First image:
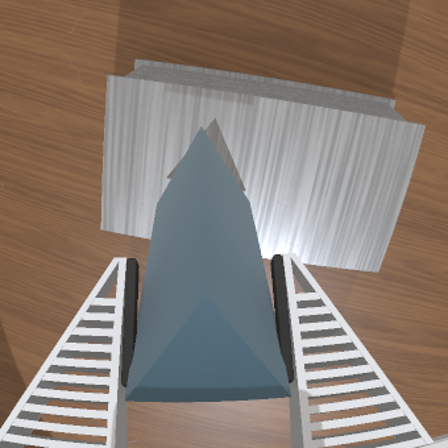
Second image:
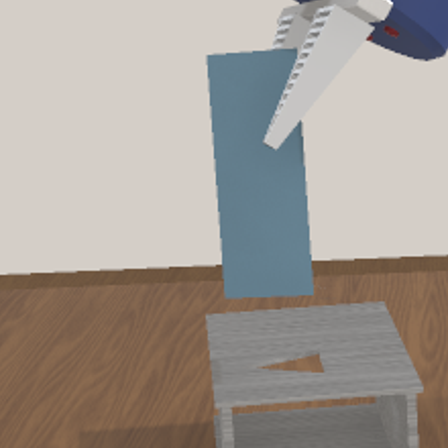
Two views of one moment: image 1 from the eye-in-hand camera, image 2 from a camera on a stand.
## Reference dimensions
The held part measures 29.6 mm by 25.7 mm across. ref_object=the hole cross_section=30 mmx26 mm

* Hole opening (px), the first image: (208, 163)
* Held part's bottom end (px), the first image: (202, 178)
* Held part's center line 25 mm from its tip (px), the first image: (203, 219)
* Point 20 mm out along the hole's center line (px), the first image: (202, 186)
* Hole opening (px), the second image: (295, 363)
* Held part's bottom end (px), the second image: (277, 293)
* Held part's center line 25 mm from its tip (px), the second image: (272, 215)
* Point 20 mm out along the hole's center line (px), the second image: (291, 302)
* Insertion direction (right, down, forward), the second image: [0.06, 0.95, 0.30]
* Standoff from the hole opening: 23 mm
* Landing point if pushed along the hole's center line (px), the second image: (282, 364)
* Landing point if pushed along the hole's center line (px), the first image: (210, 152)
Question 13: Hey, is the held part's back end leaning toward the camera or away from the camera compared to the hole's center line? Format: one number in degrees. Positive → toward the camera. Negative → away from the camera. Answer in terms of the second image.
-7
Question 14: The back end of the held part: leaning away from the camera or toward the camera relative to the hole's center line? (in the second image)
Away
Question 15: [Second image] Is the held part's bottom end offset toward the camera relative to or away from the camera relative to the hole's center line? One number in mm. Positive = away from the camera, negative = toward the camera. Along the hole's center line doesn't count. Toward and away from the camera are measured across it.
0
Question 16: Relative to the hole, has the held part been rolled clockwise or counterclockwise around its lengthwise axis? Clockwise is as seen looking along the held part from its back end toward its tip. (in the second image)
Counterclockwise
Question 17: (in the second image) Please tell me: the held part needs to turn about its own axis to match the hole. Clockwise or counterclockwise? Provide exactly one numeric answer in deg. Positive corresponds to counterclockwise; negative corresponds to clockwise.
-8
